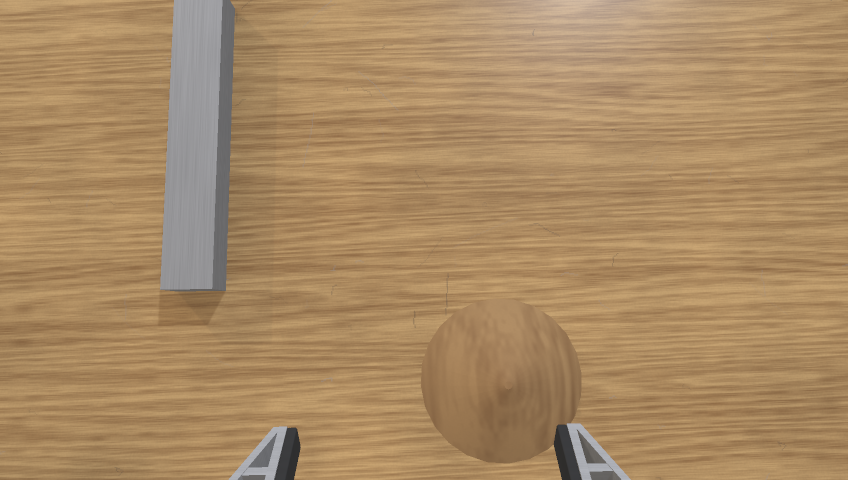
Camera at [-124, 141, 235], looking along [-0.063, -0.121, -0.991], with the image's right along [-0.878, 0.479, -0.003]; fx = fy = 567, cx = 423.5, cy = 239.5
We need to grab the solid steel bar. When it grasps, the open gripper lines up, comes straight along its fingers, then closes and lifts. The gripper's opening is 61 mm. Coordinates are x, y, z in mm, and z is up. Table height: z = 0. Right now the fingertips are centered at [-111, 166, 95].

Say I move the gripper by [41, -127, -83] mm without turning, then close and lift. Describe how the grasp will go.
It's held firmly, and lifts cleanly.

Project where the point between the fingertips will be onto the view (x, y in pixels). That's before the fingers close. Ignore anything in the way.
[188, 159]

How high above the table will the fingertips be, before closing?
11 mm

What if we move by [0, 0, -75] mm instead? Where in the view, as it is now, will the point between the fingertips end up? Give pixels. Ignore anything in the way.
[426, 393]

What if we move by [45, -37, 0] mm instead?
[190, 387]

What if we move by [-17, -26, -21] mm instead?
[437, 307]

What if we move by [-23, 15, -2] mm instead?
[540, 441]
